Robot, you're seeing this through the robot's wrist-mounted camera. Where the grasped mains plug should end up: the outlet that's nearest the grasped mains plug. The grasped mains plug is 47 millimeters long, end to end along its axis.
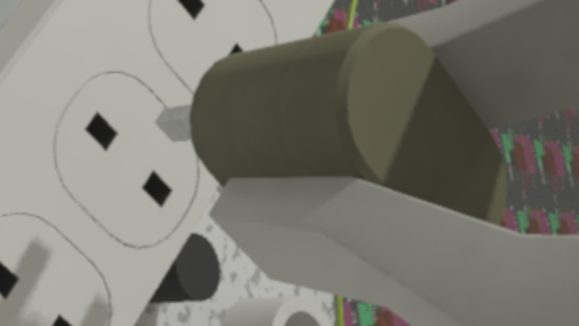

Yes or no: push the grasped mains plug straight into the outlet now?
Yes. It's lined up and straight, so guide it straight in.
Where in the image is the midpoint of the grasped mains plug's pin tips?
(197, 158)
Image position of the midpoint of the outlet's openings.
(130, 160)
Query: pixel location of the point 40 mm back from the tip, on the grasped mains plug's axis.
(384, 150)
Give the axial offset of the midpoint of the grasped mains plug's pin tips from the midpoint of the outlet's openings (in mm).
21.8 mm
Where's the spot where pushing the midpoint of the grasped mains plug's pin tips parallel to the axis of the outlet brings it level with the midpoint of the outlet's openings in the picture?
(129, 162)
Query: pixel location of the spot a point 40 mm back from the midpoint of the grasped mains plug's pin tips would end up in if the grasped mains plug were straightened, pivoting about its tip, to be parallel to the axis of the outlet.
(384, 149)
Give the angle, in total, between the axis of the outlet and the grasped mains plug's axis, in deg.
0 degrees
